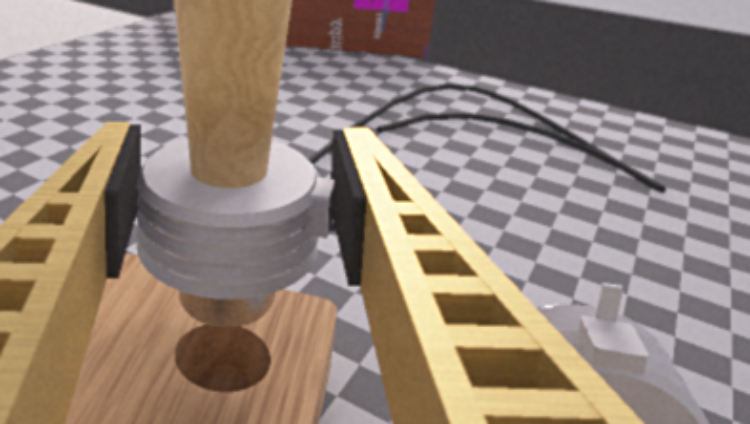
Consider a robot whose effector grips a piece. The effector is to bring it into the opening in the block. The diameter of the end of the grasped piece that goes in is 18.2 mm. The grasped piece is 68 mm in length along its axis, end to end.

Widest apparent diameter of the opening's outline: 97 px
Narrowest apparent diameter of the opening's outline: 69 px
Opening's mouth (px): [222, 355]
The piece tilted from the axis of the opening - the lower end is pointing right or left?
Right
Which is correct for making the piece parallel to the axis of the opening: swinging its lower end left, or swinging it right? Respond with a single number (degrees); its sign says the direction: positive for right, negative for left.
-3
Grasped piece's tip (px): [226, 296]
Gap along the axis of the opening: 11.1 mm
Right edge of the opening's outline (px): [271, 359]
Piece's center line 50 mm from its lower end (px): [231, 43]
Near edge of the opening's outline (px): [220, 392]
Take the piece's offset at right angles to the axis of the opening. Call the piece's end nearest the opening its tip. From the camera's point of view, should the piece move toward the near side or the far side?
Toward the near side.
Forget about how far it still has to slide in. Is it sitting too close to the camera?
No
